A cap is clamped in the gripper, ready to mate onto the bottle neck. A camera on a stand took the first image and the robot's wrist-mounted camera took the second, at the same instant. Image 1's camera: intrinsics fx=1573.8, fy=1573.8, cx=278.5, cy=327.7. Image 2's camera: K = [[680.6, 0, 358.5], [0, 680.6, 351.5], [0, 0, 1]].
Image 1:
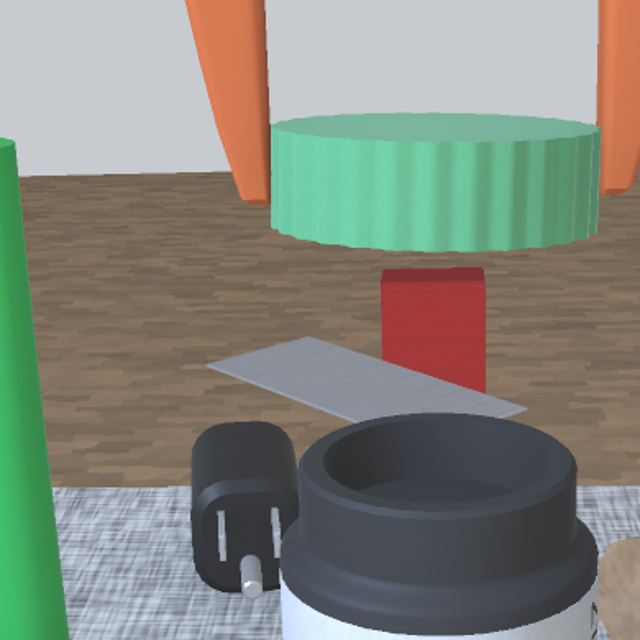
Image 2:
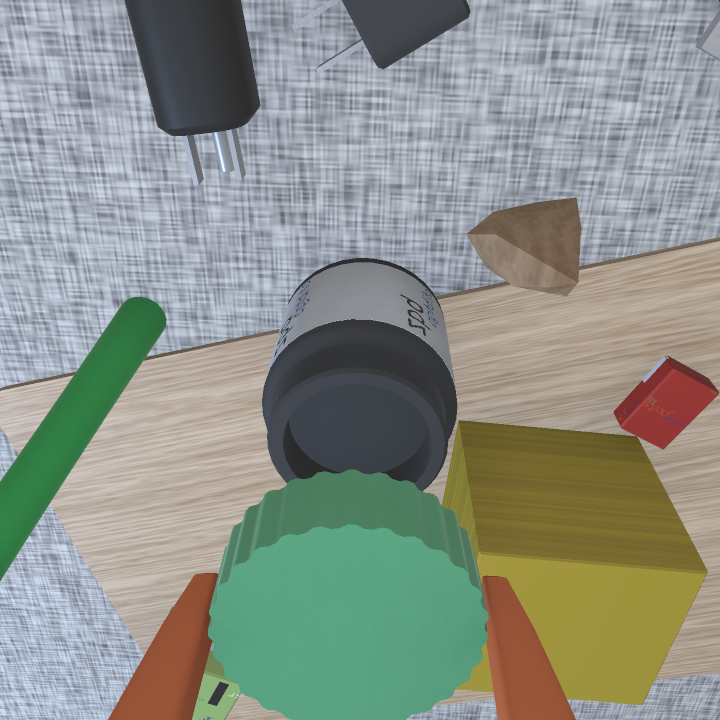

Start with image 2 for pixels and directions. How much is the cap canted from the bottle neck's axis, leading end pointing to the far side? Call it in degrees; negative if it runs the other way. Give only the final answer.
+4.6
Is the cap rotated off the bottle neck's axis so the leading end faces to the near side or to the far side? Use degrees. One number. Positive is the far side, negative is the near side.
+4.6
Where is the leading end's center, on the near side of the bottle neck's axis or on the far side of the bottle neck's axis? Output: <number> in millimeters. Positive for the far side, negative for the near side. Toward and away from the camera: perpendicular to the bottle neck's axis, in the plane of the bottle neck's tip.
+1
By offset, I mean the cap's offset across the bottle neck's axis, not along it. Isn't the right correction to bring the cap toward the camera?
Yes
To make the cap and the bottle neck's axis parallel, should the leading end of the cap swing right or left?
Right
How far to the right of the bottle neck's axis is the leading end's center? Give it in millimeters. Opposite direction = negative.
0
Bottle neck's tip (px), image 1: (436, 458)
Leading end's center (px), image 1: (432, 224)
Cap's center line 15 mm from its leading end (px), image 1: (434, 137)
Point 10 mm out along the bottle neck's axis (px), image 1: (435, 406)
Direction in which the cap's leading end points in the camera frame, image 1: [0.00, 0.98, 0.22]
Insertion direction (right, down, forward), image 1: [0.04, 0.96, 0.29]
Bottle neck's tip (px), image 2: (357, 446)
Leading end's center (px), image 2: (349, 573)
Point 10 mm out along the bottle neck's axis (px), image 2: (355, 470)
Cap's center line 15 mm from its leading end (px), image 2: (348, 627)
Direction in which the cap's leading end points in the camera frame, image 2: [0.00, -0.43, 0.90]
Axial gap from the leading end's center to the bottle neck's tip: 44 mm
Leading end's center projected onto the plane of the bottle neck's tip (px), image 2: (356, 450)
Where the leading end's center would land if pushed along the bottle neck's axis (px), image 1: (435, 460)
